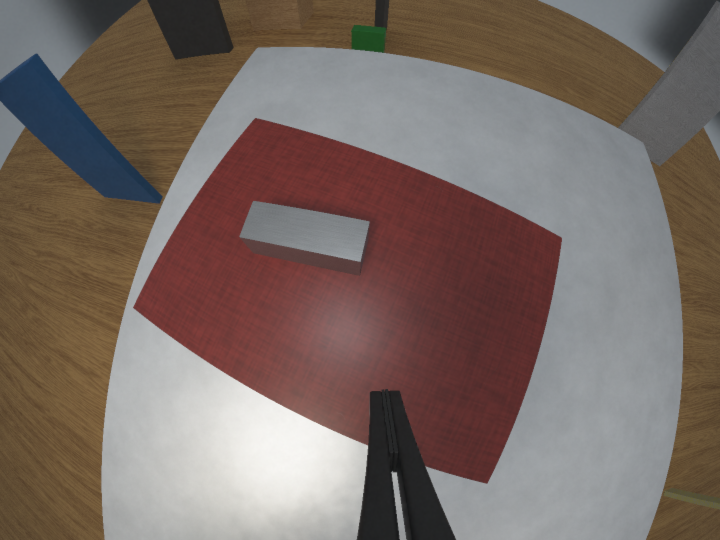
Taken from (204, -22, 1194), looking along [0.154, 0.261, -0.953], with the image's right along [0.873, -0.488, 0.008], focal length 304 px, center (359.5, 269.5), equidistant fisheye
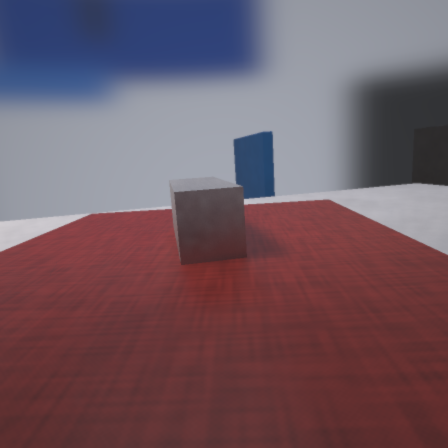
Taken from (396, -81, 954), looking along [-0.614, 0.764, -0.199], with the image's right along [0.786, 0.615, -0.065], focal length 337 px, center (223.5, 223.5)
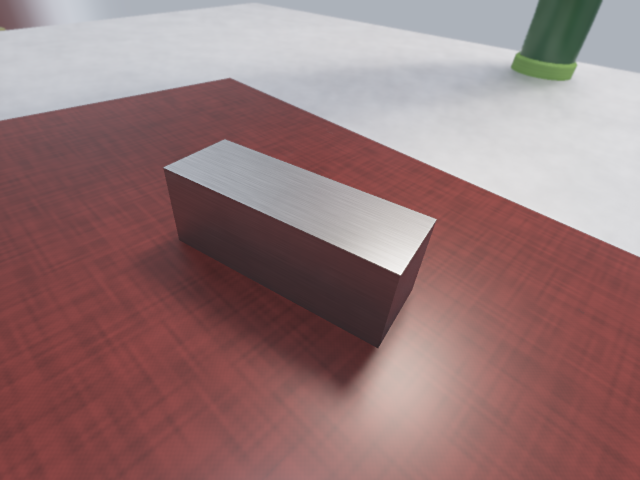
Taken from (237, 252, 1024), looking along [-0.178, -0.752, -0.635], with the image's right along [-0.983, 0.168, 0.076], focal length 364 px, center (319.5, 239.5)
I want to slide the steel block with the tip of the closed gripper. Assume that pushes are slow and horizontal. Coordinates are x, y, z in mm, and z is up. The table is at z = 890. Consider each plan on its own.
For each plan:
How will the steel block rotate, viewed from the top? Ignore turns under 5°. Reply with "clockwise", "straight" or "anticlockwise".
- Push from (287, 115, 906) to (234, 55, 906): clockwise
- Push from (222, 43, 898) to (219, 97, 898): anticlockwise
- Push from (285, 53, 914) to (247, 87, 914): straight
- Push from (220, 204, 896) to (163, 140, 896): anticlockwise
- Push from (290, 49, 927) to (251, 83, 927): straight
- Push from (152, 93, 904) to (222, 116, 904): clockwise
